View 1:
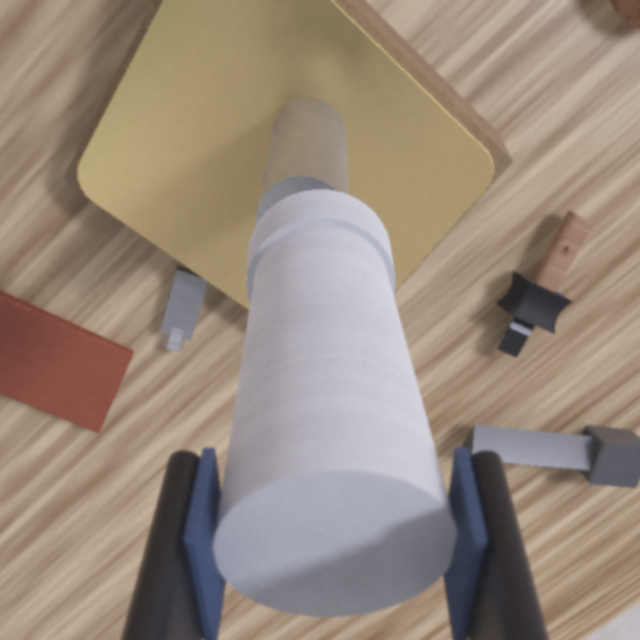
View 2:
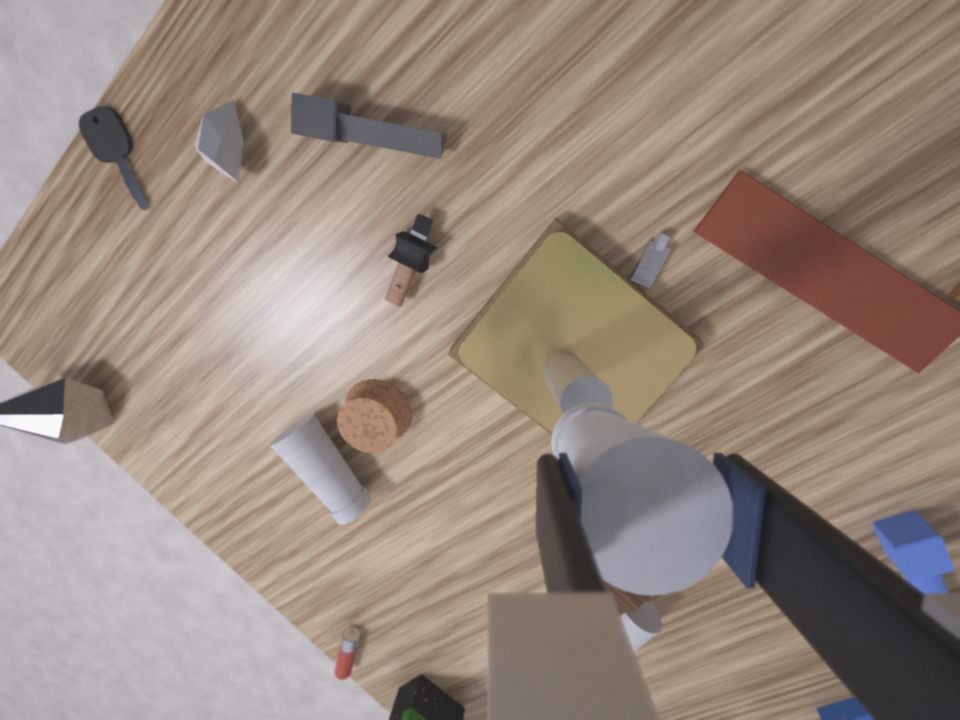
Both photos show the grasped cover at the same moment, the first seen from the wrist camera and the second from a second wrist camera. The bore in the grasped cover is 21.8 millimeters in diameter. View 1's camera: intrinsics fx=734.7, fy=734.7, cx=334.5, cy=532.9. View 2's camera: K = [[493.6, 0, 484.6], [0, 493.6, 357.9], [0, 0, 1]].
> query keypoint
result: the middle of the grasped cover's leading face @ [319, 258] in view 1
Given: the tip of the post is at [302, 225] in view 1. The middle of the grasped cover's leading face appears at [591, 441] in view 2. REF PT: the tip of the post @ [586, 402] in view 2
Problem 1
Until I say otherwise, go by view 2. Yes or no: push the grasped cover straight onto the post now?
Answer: No. Swing the grasped cover's back end 2.5° to the right and 7.7° toward the bottom of the picture, pivoting on its leading end. Shift the grasped cover 4.4 mm to the right and 5.7 mm toward the top of the picture. Then guide it straight on.

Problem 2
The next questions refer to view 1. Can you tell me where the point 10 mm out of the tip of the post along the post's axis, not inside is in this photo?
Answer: [301, 243]

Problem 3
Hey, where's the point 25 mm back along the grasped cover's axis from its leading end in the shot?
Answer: [324, 338]

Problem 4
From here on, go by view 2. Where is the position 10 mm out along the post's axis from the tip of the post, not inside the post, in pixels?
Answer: [591, 409]

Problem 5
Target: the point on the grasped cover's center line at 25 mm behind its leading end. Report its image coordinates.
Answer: [605, 459]

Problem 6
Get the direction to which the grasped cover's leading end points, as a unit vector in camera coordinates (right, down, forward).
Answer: [0.04, -0.05, 1.00]

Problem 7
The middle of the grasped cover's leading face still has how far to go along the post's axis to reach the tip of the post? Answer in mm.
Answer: 31.0 mm

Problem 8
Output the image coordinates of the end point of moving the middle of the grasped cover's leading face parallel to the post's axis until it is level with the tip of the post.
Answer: [575, 415]

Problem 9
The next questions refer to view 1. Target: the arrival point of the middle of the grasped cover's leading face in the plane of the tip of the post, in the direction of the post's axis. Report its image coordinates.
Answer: [321, 199]
